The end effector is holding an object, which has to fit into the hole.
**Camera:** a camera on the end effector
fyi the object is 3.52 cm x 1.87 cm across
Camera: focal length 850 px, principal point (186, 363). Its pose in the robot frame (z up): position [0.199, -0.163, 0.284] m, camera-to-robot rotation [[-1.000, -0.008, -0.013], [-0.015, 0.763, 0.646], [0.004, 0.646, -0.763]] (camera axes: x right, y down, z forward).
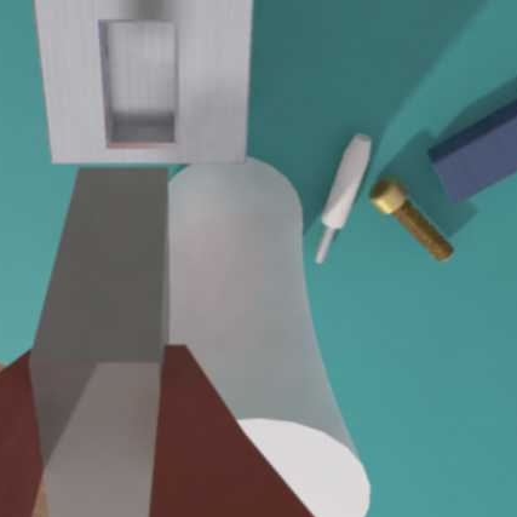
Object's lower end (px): (127, 242)
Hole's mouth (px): (140, 87)
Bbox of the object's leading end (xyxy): [78, 166, 170, 309]
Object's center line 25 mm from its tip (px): (119, 301)
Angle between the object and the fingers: 13.1°
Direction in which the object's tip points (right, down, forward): [0.00, -0.58, 0.81]
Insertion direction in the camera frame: [0.00, -0.65, 0.76]
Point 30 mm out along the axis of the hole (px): (136, 132)
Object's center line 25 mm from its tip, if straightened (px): (120, 309)
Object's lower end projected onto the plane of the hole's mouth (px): (140, 92)

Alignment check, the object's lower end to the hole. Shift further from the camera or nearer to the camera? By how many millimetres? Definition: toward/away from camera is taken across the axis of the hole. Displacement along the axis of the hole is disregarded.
1.6 mm nearer

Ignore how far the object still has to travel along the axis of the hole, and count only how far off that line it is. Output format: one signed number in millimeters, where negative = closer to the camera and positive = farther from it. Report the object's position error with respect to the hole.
1.6

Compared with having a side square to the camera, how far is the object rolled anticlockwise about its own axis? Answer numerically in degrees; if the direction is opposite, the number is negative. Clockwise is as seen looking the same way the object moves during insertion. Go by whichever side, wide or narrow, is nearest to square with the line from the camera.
8.5

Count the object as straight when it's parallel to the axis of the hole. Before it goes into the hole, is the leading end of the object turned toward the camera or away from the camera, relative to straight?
away

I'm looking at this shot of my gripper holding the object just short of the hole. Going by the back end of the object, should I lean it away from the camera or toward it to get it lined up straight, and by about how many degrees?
Away from the camera, 4.5°

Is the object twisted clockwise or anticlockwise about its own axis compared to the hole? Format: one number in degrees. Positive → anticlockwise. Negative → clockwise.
0.0

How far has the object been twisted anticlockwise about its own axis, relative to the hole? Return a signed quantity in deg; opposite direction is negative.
0.0

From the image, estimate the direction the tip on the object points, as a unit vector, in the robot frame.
[-0.01, 0.08, -1.00]

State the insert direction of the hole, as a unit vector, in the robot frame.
[0.00, 0.00, -1.00]
